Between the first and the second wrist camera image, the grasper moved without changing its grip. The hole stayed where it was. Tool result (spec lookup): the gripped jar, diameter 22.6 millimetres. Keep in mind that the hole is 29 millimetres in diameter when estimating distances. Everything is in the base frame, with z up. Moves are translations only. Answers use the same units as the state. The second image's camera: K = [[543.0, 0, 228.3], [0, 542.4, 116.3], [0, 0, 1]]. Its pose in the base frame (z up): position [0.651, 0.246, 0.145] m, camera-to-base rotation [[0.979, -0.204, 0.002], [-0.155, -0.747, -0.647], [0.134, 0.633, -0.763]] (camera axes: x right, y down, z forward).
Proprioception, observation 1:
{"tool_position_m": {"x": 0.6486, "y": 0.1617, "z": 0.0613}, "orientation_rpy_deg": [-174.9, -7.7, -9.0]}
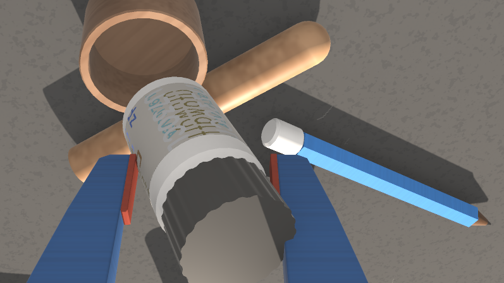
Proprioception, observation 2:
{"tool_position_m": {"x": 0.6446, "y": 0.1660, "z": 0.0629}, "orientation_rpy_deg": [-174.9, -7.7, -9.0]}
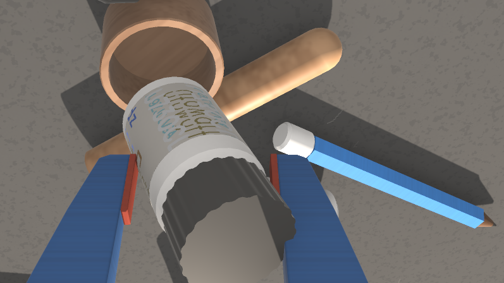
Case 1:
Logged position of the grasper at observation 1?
{"x": 0.6486, "y": 0.1617, "z": 0.0613}
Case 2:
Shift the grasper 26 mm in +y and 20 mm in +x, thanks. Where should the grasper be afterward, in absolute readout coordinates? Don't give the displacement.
{"x": 0.6646, "y": 0.1920, "z": 0.0629}
